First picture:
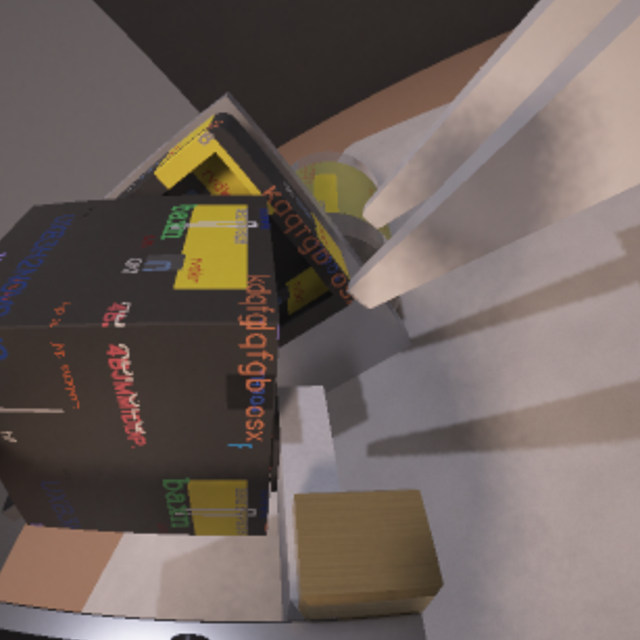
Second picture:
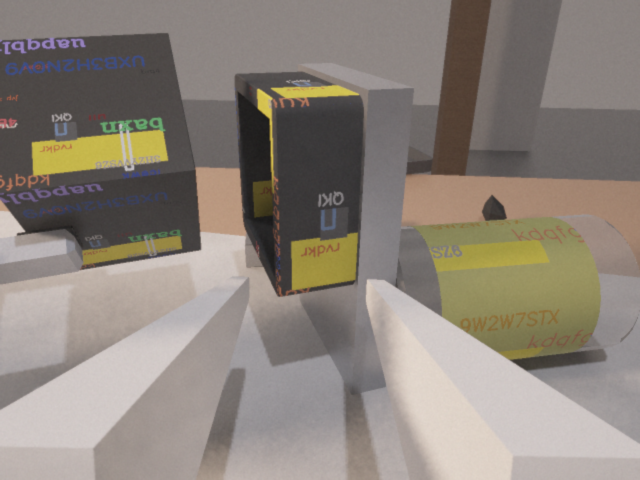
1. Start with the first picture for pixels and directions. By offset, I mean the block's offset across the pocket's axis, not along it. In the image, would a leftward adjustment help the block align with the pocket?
No
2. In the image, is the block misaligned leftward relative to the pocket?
Yes
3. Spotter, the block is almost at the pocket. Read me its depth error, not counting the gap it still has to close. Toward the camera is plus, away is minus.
+4.4 mm
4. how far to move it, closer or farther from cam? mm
farther, 4.4 mm
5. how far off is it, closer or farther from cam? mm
closer, 4.4 mm
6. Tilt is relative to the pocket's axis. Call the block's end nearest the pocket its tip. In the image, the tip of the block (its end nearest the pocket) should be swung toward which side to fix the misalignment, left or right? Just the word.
right
